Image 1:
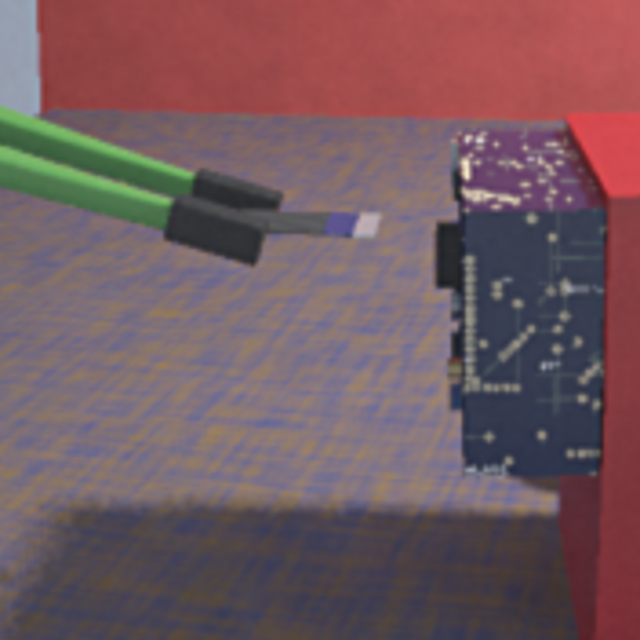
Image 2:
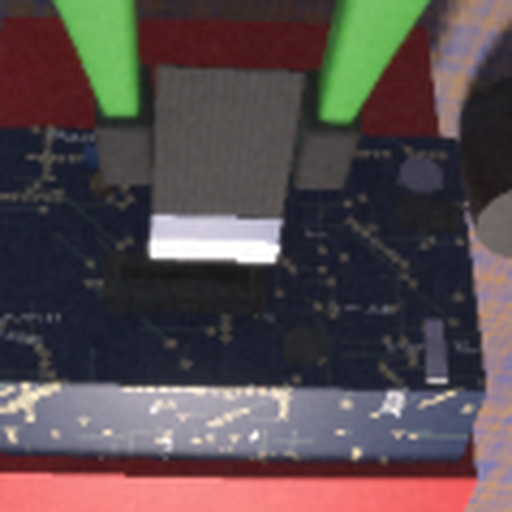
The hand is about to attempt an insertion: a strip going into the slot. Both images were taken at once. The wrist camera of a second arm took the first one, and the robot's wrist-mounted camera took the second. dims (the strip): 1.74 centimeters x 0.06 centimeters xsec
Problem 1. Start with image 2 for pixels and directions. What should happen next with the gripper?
Move the strip 3.8 mm left and 4.7 mm away from the camera. Then guide it straight in.
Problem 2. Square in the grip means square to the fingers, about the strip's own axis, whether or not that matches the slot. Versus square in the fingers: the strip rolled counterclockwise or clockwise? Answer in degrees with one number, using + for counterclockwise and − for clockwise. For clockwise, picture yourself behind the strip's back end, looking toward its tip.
0
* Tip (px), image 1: (377, 225)
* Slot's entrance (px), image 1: (435, 253)
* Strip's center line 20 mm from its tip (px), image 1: (277, 222)
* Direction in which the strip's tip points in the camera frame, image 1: [1.00, 0.02, -0.07]
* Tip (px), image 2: (212, 256)
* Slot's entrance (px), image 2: (185, 273)
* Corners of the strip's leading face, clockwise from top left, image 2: (151, 252), (273, 256), (273, 260), (151, 256)
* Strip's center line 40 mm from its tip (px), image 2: (231, 69)
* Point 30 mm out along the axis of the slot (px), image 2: (189, 144)
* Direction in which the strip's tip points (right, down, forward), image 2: [-0.03, 0.57, 0.82]
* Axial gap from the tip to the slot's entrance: 11.4 mm
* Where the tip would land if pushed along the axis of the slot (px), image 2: (210, 300)
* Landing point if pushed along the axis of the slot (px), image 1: (435, 225)
